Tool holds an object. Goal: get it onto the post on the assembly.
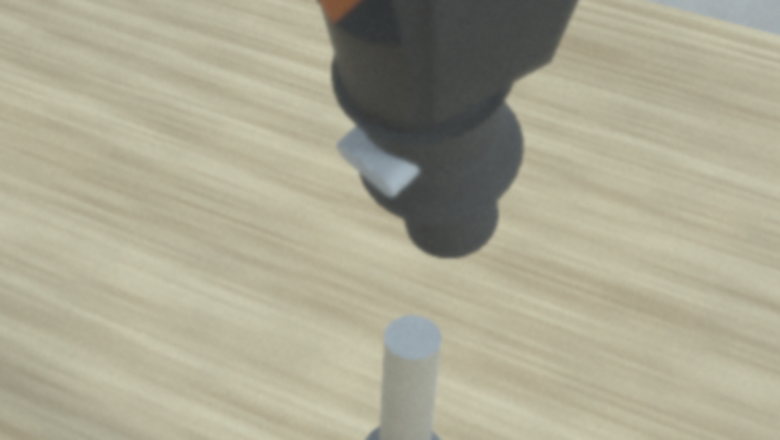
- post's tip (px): (412, 336)
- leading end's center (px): (451, 217)
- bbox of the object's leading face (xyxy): [405, 176, 498, 259]
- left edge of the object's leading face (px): (405, 217)
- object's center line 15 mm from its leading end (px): (442, 165)
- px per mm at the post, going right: 6.1
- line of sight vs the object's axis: 28.6 deg
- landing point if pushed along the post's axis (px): (439, 336)
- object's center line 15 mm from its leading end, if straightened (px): (459, 138)
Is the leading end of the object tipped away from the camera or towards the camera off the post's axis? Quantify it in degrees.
18.4 deg away
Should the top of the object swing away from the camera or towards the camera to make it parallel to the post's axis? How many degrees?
18.4 deg away
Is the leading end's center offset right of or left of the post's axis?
right
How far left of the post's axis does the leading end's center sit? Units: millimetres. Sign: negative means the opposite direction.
-4
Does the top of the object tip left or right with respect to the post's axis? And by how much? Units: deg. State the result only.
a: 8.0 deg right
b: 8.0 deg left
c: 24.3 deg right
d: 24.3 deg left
b
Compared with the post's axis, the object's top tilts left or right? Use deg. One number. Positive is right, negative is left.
-8.0
